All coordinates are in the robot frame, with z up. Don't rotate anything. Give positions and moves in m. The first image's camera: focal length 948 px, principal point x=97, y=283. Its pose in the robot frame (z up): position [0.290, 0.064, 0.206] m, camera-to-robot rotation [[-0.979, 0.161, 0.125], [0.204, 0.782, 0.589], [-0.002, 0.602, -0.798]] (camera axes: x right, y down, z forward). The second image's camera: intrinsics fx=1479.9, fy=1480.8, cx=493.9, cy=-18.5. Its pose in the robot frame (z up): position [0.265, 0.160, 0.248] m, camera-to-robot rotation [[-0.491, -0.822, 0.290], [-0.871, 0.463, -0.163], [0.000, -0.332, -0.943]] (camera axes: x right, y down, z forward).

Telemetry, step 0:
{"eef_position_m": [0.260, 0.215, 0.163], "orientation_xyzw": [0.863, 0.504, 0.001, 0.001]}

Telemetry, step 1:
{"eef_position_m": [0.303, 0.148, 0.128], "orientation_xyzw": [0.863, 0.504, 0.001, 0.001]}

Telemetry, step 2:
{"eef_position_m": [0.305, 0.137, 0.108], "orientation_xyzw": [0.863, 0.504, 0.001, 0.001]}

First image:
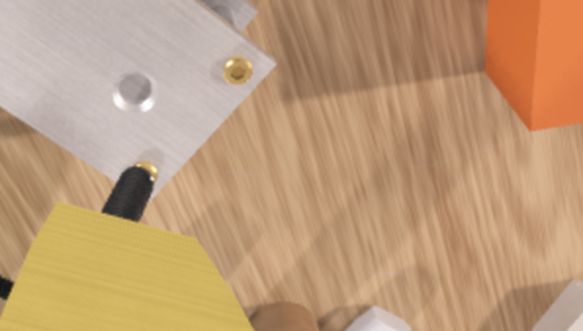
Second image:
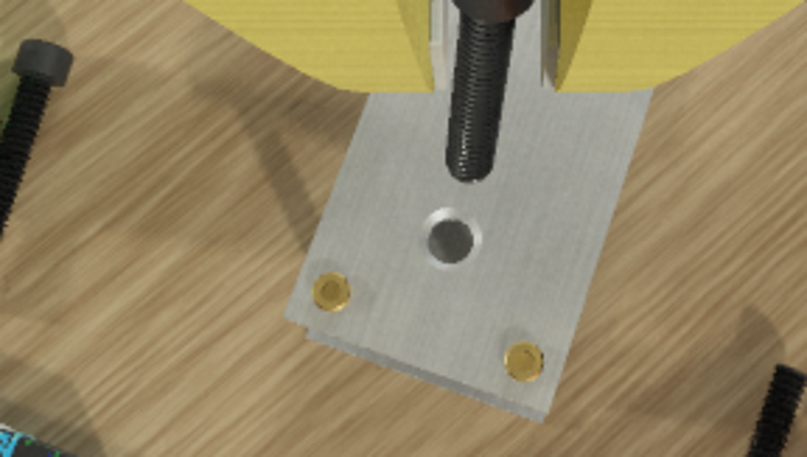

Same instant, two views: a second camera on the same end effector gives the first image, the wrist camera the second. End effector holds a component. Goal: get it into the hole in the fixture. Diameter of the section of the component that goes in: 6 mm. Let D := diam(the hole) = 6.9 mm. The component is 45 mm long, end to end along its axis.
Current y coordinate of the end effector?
0.137
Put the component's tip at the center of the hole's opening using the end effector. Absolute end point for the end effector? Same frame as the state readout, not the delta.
[0.305, 0.141, 0.066]
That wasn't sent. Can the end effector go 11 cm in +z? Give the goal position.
[0.305, 0.137, 0.218]
